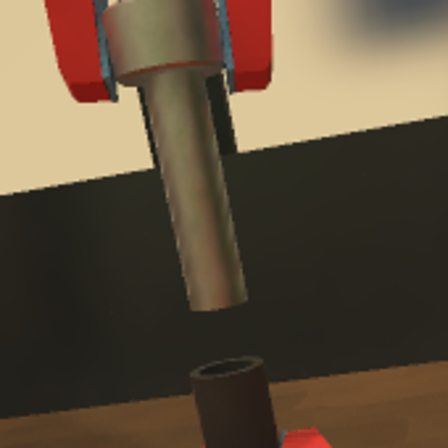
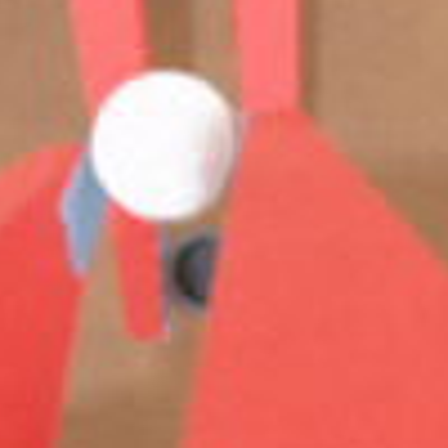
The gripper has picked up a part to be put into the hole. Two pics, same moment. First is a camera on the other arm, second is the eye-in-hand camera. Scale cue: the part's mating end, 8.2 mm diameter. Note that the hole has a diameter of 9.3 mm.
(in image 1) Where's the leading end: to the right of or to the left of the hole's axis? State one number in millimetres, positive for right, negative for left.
0.9

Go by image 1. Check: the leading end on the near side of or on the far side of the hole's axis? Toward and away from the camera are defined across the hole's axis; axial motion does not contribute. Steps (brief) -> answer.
Leading end at [219, 305], hole at [226, 367]
Gap along the axis ≈ 11.8 mm
Pushed straight in, it lands at [235, 384]
Its miss has a component of 18.4 px to the near side
Scale that way ≈ 1.39 px/mm
Offset = 18.4 / 1.39 = 13.2 mm
Answer: Near side
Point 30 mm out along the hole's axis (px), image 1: [187, 178]
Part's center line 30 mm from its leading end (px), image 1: [173, 82]
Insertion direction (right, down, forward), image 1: [0.16, 0.95, 0.26]
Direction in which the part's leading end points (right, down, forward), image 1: [0.16, 0.95, 0.27]
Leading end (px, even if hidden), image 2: [178, 171]
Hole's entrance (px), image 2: [206, 272]
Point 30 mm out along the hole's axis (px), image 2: [202, 274]
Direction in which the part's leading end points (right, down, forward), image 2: [-0.07, 0.16, 0.98]
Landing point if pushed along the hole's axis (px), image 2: [181, 177]
